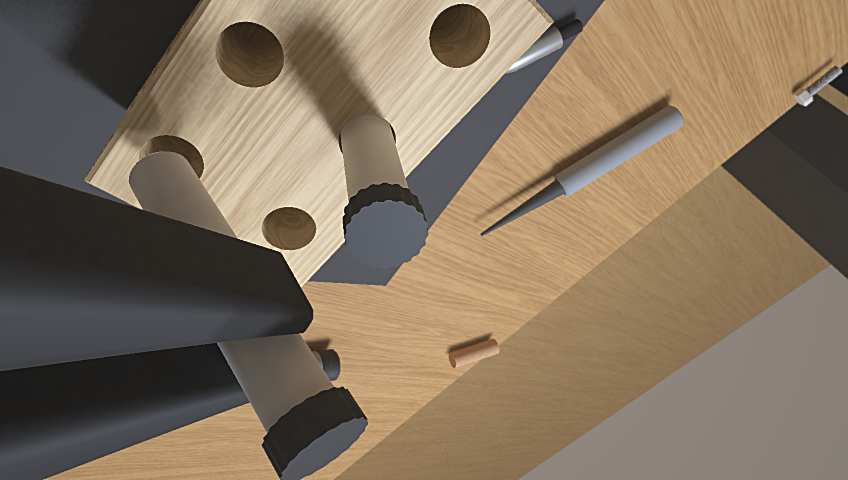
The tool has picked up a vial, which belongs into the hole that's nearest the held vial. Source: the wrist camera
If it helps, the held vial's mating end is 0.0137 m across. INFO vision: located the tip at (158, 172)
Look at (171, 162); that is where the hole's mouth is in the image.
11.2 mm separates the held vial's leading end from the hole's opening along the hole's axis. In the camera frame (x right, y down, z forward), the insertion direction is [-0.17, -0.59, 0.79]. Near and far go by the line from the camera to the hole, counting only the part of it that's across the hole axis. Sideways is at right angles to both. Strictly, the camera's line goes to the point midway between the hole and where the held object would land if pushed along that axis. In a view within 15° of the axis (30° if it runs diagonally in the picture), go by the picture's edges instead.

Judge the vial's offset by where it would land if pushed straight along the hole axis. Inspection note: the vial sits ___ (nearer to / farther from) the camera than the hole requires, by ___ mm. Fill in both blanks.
Nearer to, 2.9 mm
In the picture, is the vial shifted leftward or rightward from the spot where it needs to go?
It's shifted leftward.
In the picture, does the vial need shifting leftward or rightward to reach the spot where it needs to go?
It needs shifting rightward.
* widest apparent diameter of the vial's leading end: 57 px
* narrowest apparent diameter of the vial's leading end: 40 px
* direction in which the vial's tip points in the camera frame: [-0.59, -0.67, 0.44]
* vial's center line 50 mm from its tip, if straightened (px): (94, 326)
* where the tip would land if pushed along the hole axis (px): (168, 150)
